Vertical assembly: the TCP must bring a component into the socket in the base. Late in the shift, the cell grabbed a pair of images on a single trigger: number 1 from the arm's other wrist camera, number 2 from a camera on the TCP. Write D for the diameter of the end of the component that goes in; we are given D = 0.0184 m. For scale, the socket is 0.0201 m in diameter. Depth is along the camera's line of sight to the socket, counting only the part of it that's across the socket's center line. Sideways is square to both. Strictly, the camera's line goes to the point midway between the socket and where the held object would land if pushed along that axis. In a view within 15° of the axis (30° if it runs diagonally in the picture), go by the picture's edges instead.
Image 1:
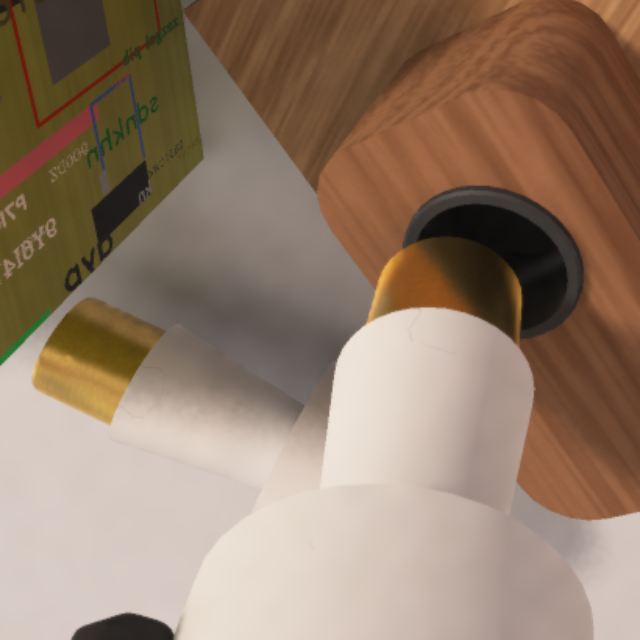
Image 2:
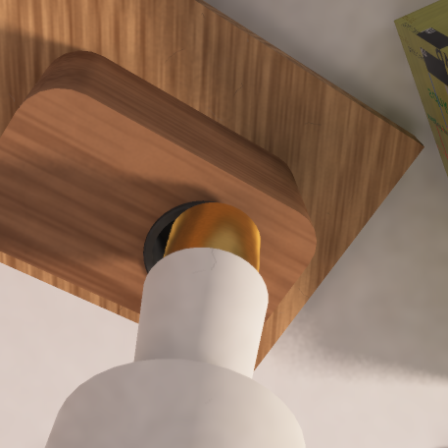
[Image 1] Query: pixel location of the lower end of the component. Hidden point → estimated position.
(450, 293)
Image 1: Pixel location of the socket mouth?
(490, 270)
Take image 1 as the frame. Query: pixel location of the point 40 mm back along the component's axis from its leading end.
(403, 569)
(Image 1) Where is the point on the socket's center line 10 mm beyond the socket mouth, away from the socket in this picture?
(467, 322)
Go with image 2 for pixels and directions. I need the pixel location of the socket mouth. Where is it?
(201, 254)
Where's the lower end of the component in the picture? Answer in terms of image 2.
(215, 238)
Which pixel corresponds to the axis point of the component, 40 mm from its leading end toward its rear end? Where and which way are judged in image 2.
(186, 412)
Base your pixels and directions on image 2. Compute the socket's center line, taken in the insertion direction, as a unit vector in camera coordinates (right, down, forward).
[-0.15, -0.32, 0.94]
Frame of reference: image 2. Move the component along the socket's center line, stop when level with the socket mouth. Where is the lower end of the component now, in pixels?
(215, 233)
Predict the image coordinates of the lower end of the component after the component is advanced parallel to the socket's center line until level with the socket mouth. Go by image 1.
(454, 284)
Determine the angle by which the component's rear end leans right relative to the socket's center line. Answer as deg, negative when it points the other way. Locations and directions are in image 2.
-10
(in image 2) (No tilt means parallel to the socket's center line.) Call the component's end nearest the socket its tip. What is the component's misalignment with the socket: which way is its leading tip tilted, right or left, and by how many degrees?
Right, 10 degrees
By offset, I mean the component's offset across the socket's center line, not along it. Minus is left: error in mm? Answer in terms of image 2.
3.2 mm
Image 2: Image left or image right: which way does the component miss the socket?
Image right
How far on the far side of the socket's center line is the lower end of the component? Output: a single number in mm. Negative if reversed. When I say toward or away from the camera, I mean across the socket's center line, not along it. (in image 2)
-4.7
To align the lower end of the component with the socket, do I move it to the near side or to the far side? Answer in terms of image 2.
far side
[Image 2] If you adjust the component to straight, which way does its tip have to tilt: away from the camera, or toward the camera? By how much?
Away from the camera, 6 degrees
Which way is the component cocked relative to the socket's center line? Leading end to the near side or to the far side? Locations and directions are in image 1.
far side
